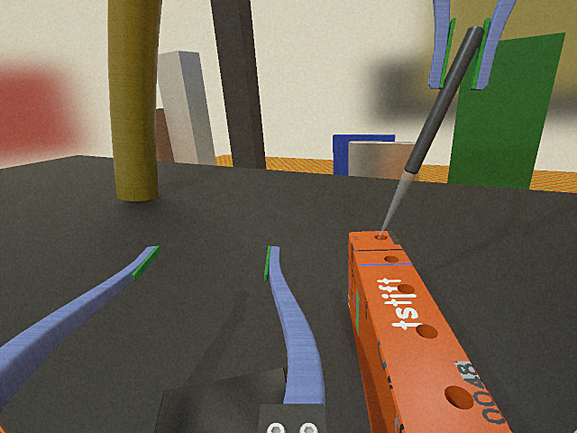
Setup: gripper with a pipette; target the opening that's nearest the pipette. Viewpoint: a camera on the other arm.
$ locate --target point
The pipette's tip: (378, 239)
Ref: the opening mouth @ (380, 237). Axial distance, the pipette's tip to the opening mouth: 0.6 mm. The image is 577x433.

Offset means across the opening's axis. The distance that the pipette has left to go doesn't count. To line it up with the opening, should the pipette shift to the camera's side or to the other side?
the other side
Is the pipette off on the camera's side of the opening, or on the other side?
the camera's side
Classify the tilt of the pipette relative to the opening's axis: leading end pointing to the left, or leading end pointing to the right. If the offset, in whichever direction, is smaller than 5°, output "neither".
Left
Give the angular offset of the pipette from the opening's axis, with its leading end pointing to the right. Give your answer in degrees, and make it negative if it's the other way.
-20
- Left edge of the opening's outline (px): (374, 237)
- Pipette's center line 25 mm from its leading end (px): (395, 203)
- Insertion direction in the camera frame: [0.07, 0.93, 0.37]
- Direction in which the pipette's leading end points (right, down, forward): [-0.29, 0.88, 0.36]
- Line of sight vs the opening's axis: 64°
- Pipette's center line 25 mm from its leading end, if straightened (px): (380, 201)
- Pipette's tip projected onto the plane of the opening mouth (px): (378, 239)
